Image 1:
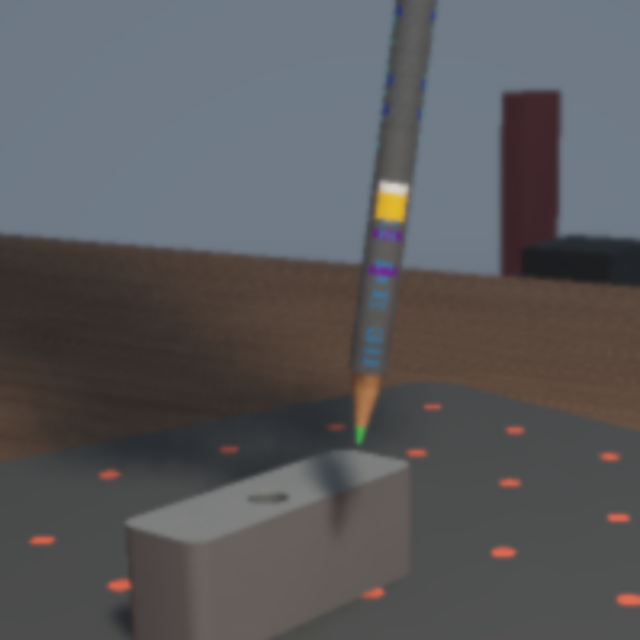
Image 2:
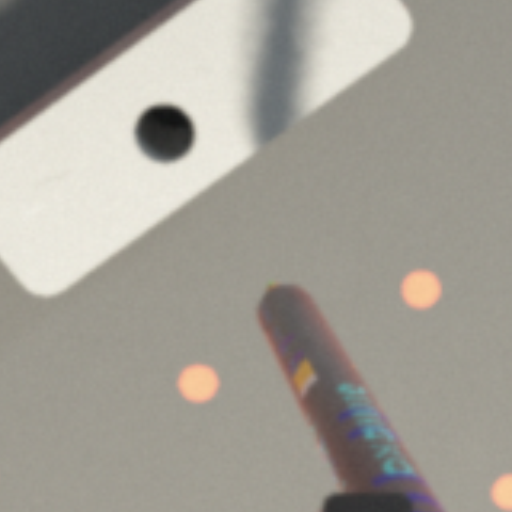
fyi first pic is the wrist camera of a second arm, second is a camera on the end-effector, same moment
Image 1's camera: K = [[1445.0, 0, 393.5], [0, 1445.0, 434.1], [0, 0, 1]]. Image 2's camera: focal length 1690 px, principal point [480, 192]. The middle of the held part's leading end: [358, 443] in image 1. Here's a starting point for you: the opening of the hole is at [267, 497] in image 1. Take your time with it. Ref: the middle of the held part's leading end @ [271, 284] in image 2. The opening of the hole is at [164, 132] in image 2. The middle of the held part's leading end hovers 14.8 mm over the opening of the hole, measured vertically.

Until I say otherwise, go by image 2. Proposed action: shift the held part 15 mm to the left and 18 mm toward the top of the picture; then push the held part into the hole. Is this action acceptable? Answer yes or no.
No. Swing the held part's back end 9° to the left and 2° toward the bottom of the picture, pivoting on its leading end. Then make that move, and slide it straight in.
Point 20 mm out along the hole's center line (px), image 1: [264, 402]
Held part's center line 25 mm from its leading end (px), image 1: [375, 316]
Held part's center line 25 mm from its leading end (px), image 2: [300, 337]
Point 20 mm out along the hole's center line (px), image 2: [152, 166]
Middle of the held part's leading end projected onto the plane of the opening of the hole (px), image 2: [272, 253]
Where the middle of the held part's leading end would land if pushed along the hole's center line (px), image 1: [359, 516]
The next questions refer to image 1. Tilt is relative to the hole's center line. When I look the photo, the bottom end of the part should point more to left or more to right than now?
right
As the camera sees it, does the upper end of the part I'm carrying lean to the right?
Yes
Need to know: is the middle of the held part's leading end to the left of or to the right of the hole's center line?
Right
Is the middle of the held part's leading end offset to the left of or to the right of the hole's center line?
Right
